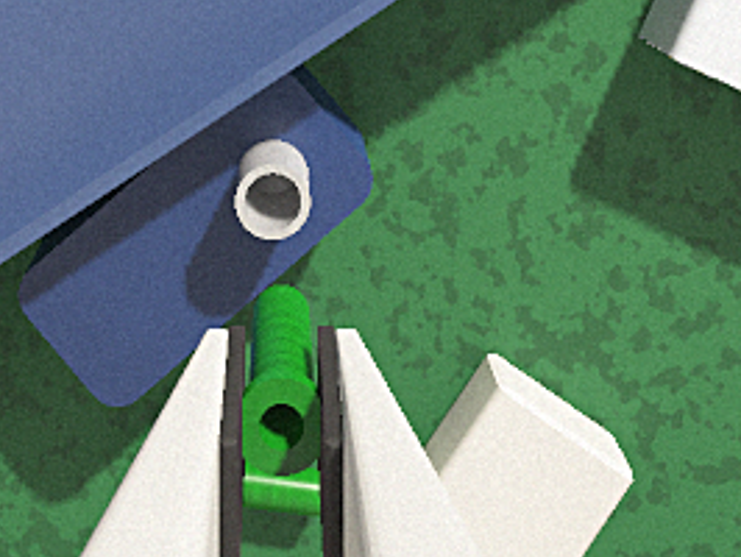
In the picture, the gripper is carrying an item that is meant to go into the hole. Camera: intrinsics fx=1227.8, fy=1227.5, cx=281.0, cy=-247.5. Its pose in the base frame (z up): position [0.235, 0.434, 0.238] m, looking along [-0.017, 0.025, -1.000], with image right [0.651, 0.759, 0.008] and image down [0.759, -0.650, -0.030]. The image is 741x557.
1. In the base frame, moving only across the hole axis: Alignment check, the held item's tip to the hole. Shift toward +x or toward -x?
-x
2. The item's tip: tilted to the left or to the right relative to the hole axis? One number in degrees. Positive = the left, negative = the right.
0
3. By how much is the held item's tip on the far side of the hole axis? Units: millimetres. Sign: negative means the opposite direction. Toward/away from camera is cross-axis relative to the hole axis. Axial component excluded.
3
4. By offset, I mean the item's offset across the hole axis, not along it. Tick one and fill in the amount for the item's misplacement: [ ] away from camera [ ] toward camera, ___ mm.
Away from camera, 3 mm
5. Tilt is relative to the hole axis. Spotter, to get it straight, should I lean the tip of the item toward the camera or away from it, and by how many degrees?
Toward the camera, 3°
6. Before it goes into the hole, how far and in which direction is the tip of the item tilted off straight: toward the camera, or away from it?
3° away from the camera
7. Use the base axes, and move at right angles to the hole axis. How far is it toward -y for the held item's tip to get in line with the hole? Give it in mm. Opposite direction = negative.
-1
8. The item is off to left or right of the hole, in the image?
Right
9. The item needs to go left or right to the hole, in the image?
Left
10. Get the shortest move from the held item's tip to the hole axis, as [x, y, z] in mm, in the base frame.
[-3.0, 1.3, 0.0]
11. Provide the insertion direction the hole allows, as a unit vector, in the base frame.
[0.00, 0.00, -1.00]
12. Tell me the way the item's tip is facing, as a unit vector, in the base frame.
[0.04, -0.03, -1.00]
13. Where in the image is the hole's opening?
[272, 201]
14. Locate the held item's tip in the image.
[281, 313]
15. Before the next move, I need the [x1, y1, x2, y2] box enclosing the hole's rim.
[244, 173, 301, 230]
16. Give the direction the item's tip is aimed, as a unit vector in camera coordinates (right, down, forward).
[0.00, 0.08, 1.00]
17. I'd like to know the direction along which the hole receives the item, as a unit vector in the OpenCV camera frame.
[-0.01, 0.03, 1.00]
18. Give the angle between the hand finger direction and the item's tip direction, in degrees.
4 degrees
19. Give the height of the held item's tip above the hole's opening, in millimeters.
31 mm
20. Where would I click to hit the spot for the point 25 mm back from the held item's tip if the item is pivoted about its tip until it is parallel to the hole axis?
[283, 418]
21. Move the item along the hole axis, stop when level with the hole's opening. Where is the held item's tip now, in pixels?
[279, 223]
